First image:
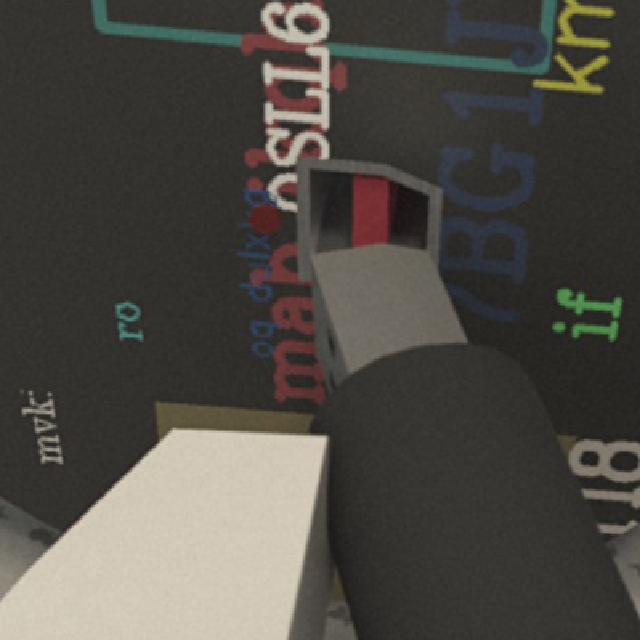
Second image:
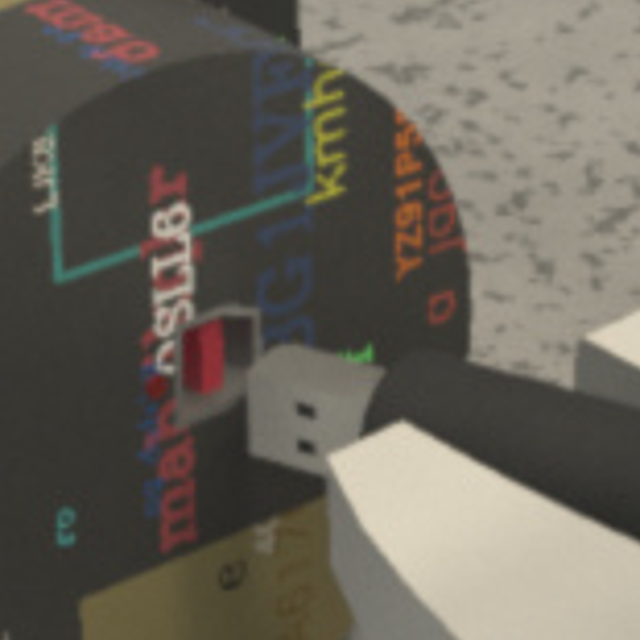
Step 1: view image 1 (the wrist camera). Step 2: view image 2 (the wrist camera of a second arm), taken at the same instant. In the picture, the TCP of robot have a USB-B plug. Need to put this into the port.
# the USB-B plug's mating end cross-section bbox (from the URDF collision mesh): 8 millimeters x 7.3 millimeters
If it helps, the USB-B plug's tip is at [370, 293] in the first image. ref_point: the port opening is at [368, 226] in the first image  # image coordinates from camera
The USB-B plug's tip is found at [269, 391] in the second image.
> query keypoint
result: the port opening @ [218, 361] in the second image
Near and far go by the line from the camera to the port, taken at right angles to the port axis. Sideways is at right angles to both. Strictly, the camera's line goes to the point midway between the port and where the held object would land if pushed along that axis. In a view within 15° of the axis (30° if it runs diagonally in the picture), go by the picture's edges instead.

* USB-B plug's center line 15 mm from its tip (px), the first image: [434, 465]
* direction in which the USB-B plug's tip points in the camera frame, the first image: [-0.32, -0.64, 0.69]
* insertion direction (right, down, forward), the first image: [0.02, -0.65, 0.76]
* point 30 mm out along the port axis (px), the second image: [455, 498]
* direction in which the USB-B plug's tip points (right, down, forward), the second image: [-0.91, -0.25, 0.32]
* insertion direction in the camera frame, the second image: [-0.72, -0.38, 0.58]
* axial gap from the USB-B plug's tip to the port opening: 5.8 mm
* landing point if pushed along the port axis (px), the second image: [225, 366]
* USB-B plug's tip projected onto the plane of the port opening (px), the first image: [380, 236]
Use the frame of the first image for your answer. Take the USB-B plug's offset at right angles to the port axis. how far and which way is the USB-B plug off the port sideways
0.9 mm right
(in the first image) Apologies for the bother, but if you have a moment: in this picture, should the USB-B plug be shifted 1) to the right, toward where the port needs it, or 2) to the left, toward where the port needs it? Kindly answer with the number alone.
2
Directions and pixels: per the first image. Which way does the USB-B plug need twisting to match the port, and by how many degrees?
Clockwise, 3°
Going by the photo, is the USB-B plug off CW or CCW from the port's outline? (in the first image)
It's off 3° CCW.
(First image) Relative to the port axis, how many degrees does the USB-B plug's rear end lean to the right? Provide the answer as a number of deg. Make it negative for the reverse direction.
20
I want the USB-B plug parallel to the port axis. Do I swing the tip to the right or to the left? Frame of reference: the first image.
right
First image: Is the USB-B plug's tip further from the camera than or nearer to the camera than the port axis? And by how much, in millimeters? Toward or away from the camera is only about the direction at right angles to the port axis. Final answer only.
0.6 mm further
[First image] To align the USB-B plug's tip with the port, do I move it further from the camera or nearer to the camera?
nearer
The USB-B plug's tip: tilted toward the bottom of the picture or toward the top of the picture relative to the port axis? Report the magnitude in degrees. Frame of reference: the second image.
13° down
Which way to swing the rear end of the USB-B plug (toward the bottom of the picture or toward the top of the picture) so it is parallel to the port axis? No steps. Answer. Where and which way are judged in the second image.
down
